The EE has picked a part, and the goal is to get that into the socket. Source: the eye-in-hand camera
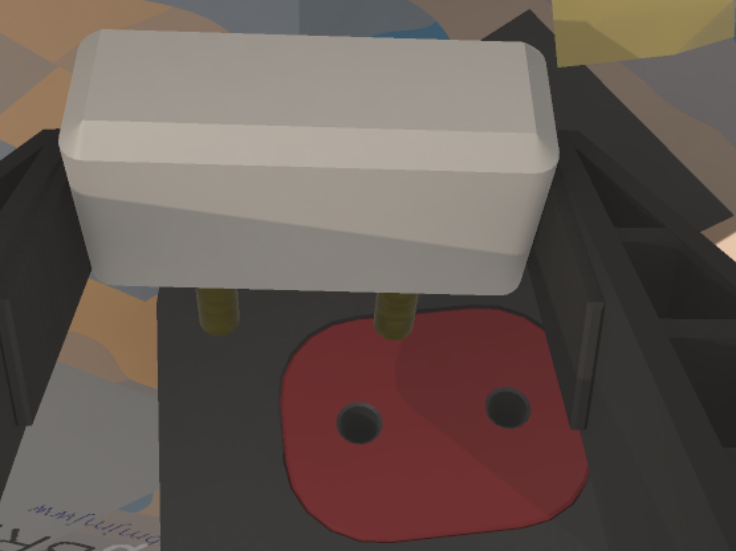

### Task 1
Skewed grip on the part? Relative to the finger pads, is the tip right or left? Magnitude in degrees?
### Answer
Left, 2 degrees

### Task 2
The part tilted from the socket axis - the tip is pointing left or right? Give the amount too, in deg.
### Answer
Left, 2 degrees

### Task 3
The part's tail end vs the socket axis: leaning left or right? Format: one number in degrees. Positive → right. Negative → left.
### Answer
2

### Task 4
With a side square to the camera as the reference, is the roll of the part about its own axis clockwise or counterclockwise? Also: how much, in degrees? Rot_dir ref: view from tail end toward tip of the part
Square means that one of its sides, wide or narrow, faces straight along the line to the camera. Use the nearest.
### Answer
0 degrees

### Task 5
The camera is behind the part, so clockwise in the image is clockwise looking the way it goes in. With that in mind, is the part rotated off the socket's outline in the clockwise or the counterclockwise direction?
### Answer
It's rotated off in the clockwise direction.

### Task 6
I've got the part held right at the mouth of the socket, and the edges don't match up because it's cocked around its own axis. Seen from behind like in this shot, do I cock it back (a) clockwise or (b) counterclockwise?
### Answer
b

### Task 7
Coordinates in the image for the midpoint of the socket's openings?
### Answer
(434, 415)

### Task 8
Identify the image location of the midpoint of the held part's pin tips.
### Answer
(306, 323)

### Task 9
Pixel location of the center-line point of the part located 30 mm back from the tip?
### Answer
(310, 147)

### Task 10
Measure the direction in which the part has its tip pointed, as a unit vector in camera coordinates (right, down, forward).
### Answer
[-0.03, 0.60, 0.80]

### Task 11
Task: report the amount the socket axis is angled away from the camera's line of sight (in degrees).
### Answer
26 degrees

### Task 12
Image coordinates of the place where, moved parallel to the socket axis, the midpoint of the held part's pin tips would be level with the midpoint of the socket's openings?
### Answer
(309, 414)
